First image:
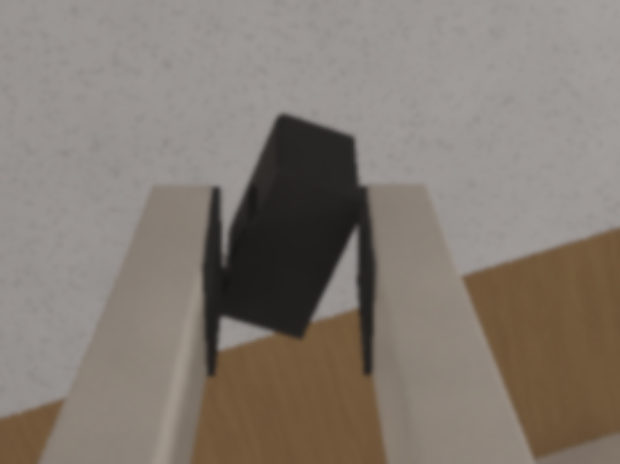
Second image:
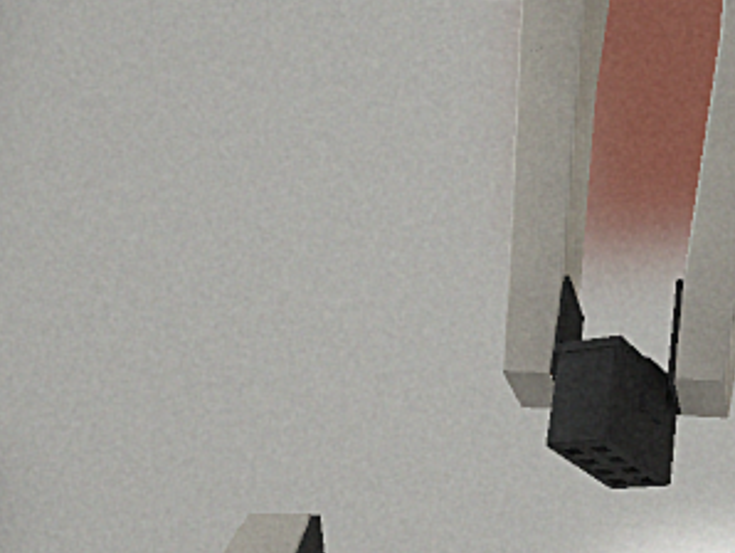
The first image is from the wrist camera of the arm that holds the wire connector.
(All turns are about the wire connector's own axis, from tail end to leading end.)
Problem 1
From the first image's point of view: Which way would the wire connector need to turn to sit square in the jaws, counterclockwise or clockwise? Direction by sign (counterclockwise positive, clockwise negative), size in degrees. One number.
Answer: 21
